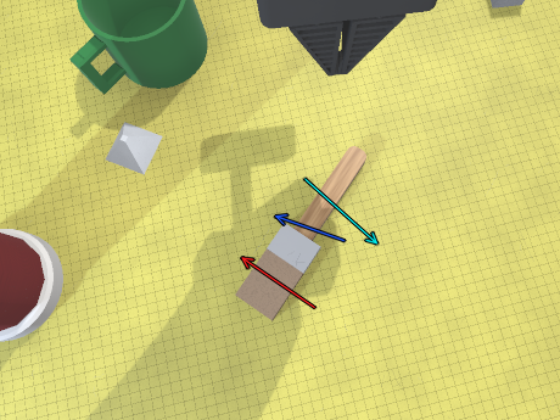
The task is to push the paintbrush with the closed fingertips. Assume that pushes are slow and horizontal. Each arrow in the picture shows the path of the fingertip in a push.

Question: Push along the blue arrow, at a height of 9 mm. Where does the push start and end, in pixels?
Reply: From (344, 240) to (276, 216)

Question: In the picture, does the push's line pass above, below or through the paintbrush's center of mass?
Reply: Above it

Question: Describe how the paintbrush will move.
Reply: It slides, and turns counterclockwise by about 35° (seen from above).
